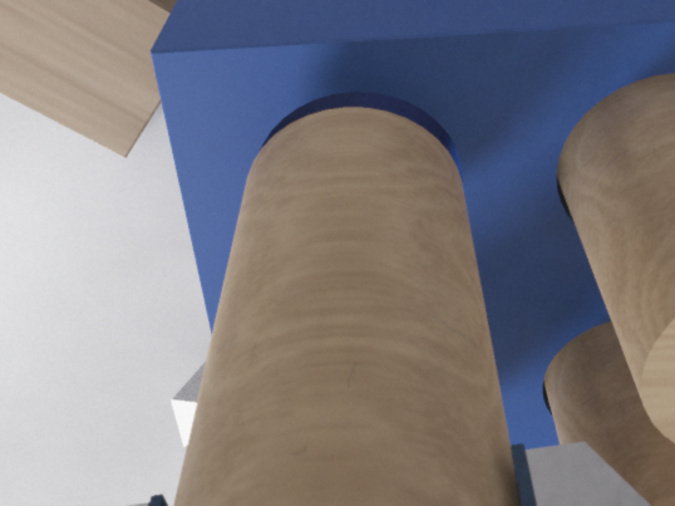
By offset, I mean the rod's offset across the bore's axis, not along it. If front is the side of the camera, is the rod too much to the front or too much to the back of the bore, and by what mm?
Too much to the front, 3.8 mm.
